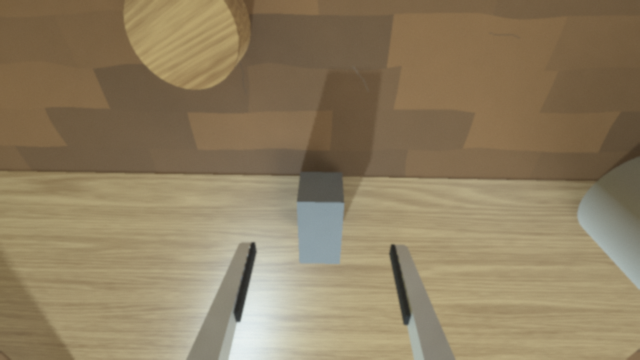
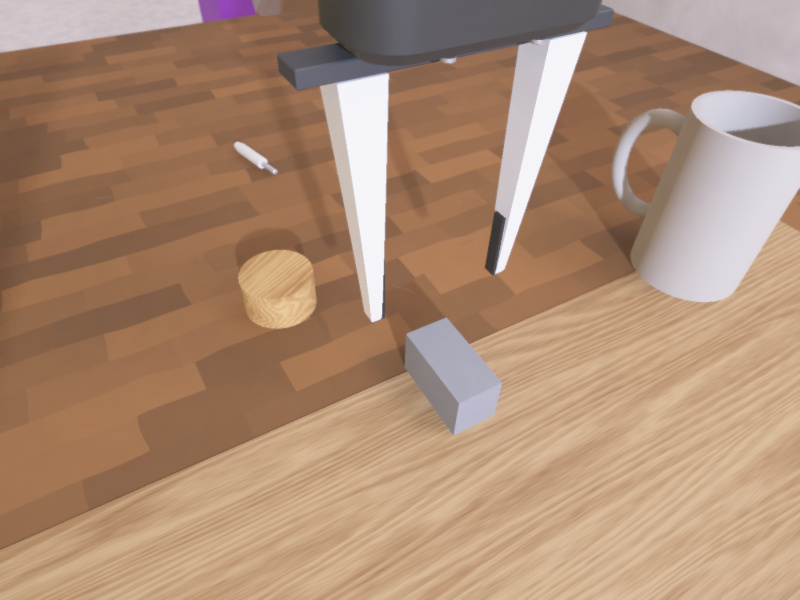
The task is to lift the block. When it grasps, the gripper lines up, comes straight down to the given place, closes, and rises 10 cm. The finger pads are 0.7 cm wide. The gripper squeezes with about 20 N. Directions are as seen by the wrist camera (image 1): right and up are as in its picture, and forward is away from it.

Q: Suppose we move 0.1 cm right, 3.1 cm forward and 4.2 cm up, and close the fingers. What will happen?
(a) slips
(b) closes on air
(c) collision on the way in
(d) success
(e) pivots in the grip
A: b

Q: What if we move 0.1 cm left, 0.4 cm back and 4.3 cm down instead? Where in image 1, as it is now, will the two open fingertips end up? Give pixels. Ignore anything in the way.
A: (251, 346) and (388, 348)

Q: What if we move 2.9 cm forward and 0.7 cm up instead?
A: (266, 222) and (378, 224)
